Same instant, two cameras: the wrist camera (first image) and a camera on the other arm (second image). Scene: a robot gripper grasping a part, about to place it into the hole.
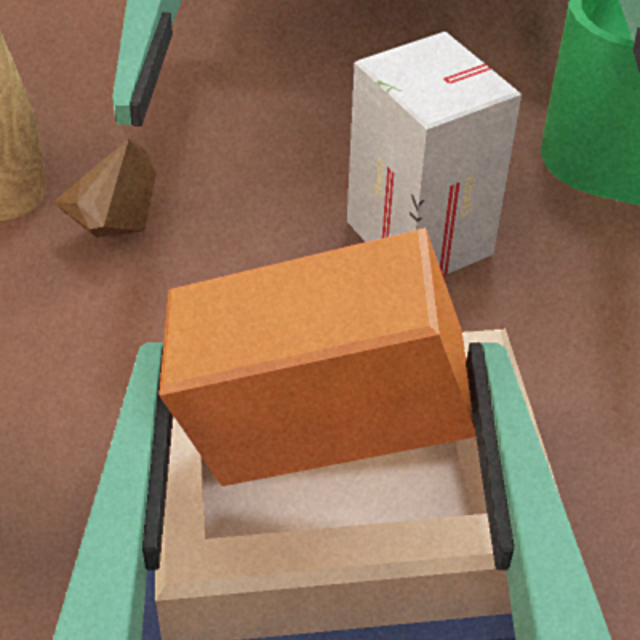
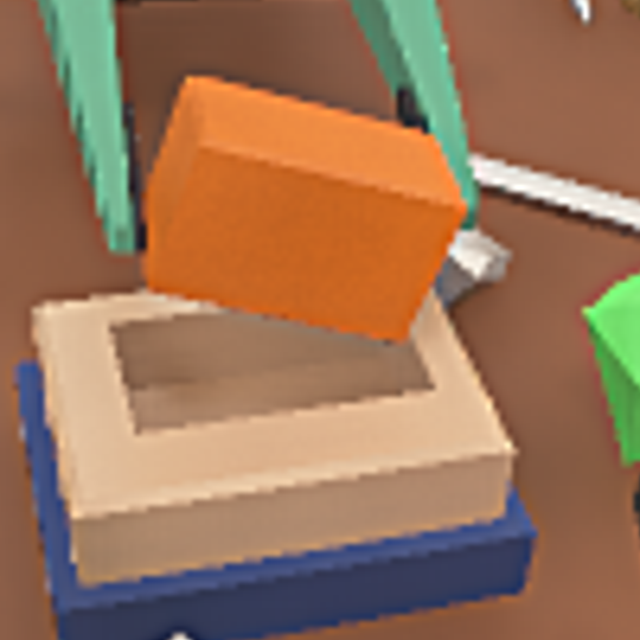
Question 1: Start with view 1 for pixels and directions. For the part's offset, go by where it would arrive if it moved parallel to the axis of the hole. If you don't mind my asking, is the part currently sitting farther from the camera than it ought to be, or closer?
closer
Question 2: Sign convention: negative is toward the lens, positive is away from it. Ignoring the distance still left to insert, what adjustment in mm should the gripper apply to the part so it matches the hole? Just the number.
1
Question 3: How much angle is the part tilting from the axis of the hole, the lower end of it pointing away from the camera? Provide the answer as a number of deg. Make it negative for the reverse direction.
+3
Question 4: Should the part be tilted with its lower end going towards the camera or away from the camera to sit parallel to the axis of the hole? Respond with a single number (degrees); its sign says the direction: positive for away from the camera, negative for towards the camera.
-3
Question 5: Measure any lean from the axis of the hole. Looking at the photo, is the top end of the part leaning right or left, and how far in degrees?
Left, 19°
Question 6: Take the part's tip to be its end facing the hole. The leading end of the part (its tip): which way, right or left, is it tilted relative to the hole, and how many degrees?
Right, 19°
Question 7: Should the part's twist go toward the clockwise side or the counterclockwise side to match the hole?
counterclockwise
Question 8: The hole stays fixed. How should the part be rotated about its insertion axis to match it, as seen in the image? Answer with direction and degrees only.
counterclockwise 6 degrees
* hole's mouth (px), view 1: (341, 456)
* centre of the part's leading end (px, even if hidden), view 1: (345, 412)
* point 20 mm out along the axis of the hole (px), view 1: (345, 373)
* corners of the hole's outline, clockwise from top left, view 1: (196, 405), (462, 383), (497, 512), (205, 539)
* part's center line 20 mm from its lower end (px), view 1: (303, 327)
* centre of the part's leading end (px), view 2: (267, 282)
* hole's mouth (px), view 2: (268, 356)
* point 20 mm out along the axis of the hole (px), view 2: (271, 244)
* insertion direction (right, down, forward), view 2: [0.02, 0.76, 0.65]
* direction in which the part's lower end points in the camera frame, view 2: [-0.30, 0.76, 0.58]
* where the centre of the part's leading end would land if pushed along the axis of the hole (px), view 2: (266, 351)
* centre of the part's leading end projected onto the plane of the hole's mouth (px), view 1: (342, 462)
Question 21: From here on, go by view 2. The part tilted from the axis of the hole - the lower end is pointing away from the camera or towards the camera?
towards
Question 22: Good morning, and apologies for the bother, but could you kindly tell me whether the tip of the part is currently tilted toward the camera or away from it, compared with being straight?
Toward
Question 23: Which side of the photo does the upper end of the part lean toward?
The right.
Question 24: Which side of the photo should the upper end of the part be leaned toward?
The left.
